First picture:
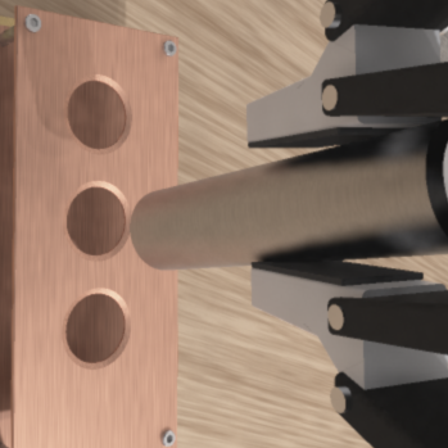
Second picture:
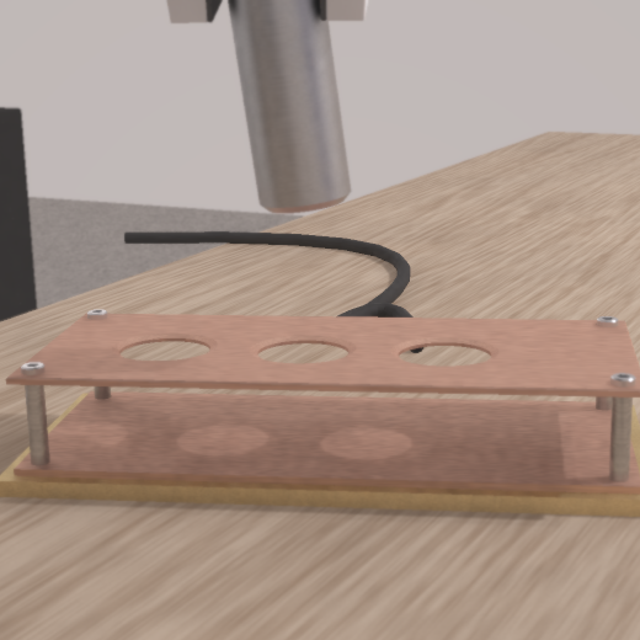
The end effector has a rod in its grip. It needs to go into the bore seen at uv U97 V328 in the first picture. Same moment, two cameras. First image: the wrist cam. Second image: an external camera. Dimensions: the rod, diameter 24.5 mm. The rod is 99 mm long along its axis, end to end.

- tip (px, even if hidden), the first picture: (160, 230)
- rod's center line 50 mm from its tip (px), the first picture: (277, 212)
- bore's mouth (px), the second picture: (444, 351)
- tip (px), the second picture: (306, 204)
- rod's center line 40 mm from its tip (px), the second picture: (283, 50)
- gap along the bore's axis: 40 mm
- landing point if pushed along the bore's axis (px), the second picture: (309, 351)
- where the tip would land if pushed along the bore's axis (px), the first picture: (92, 227)
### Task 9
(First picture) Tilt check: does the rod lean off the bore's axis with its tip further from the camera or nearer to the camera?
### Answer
further
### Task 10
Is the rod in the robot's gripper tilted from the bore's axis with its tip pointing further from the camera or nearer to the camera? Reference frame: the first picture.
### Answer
further
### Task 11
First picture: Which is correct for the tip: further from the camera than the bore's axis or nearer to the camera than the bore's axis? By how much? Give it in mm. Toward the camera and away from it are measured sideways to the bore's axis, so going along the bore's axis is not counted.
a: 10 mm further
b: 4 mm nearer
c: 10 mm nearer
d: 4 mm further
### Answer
c
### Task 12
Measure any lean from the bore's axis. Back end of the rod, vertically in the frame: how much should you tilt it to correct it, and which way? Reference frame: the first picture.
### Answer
6°, down
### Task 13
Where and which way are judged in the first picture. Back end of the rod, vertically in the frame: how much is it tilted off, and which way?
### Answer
6°, up
